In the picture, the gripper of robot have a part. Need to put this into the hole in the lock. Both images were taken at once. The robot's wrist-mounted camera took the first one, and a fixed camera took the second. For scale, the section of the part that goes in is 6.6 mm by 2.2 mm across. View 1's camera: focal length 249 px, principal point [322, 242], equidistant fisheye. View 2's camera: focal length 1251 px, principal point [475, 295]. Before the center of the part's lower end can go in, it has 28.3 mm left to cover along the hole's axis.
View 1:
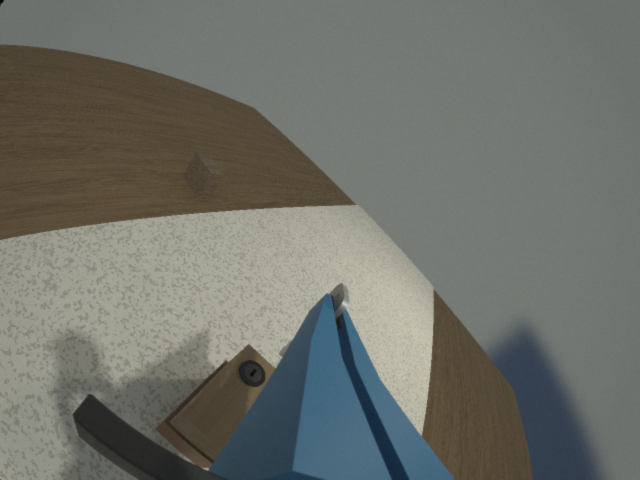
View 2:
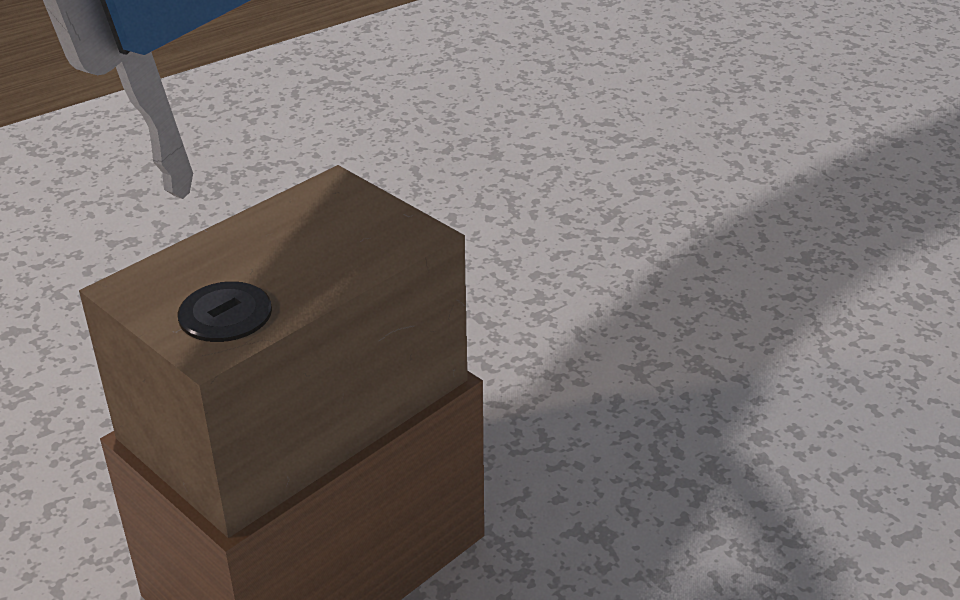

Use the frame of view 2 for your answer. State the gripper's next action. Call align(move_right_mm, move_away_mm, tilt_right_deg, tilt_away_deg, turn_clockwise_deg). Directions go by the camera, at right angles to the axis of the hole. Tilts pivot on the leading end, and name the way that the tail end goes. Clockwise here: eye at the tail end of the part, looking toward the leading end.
align(4.3, 0.7, 7, 7, 14)
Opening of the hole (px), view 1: [253, 372]
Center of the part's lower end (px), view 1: [280, 354]
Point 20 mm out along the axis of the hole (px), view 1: [268, 362]
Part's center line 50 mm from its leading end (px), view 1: [337, 299]
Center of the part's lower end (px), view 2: [182, 194]
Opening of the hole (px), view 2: [224, 307]
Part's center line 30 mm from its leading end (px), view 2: [134, 63]
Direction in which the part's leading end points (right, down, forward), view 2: [0.10, 0.69, 0.71]
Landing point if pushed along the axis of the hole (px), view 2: [203, 313]
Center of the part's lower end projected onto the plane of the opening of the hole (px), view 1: [258, 370]

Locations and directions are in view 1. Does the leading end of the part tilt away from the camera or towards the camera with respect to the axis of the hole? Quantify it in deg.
Towards, 9°

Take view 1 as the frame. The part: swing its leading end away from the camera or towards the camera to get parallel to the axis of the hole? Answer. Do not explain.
Away

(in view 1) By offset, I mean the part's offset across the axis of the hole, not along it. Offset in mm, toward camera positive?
-4.3 mm

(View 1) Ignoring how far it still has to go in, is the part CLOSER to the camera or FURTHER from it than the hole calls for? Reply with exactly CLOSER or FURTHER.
FURTHER
